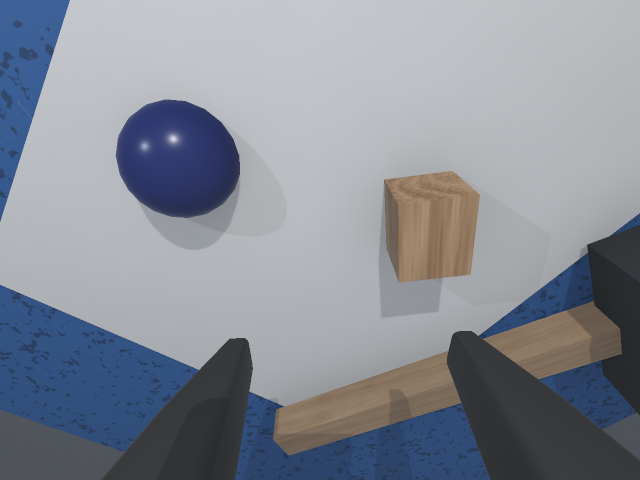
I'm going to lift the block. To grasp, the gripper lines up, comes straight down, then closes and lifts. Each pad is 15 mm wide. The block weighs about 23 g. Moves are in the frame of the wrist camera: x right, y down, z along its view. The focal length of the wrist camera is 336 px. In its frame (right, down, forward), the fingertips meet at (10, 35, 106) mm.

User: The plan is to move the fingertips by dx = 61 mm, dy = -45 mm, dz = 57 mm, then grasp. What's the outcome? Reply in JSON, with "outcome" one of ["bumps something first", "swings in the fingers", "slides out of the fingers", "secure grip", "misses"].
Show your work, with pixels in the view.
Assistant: Open fingertips: (400, 222) and (529, 218)
Their height above the table: 8 mm
Way in: a finger hits the block at (411, 232).
Answer: {"outcome": "bumps something first"}

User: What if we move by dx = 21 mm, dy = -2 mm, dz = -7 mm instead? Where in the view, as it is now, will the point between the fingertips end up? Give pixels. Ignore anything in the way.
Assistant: (423, 352)

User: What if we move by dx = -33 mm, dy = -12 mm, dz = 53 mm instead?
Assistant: (270, 288)

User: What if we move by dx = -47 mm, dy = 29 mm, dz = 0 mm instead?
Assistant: (201, 440)
